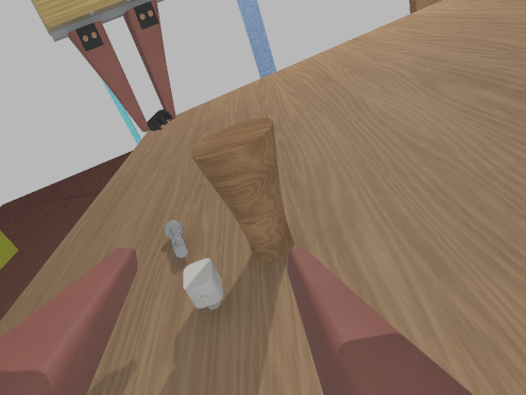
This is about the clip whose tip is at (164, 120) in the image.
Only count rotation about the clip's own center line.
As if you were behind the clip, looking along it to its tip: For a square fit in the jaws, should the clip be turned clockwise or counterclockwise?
counterclockwise
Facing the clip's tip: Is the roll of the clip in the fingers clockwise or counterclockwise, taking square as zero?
counterclockwise
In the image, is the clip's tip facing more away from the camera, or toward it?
toward
